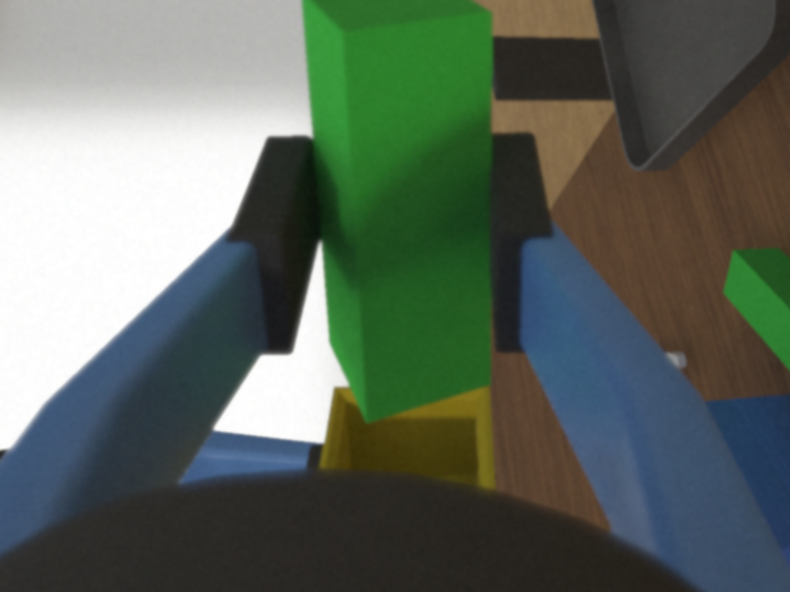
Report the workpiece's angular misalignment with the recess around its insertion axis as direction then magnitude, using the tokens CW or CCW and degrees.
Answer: CCW 23
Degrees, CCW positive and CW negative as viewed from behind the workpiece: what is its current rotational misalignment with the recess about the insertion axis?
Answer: 23°
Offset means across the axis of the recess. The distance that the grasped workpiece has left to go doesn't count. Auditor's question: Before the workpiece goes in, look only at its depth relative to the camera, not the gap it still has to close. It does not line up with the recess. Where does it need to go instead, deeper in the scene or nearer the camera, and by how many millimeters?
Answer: Deeper in the scene, 7.6 mm
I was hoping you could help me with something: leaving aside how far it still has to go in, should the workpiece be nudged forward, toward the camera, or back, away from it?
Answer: back
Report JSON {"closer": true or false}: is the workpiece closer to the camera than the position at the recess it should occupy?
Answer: {"closer": true}
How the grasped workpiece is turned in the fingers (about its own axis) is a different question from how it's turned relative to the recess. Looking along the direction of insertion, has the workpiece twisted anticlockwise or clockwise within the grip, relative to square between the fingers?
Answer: anticlockwise
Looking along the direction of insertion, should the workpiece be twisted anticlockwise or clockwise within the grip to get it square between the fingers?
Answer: clockwise
